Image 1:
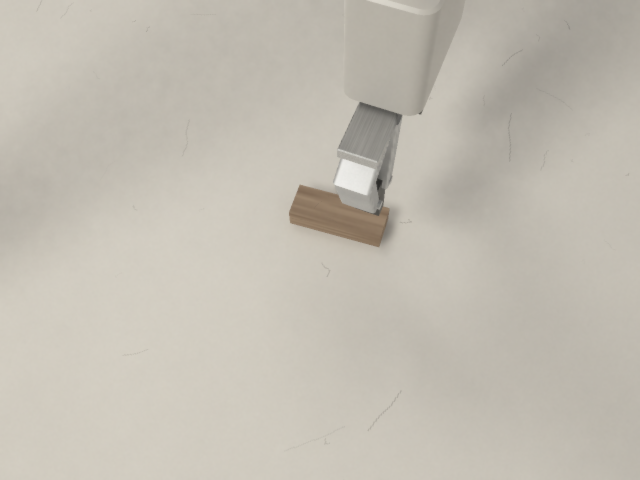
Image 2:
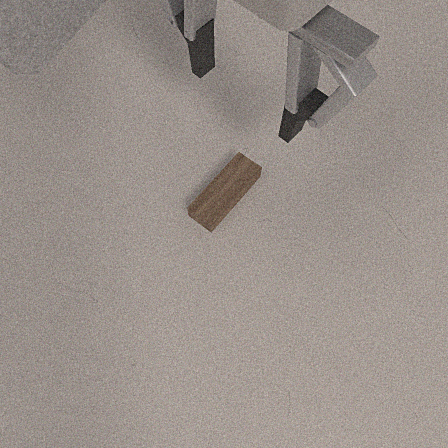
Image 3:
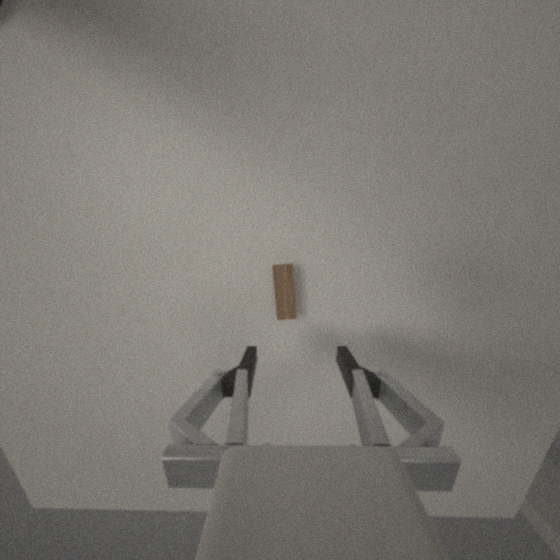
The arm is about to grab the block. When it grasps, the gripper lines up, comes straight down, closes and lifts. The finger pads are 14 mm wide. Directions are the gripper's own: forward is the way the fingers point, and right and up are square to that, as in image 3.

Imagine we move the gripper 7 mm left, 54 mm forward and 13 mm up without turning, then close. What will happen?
The fingers miss it, and close on air.

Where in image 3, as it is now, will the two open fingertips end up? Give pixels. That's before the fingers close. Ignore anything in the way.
(256, 309) and (317, 309)
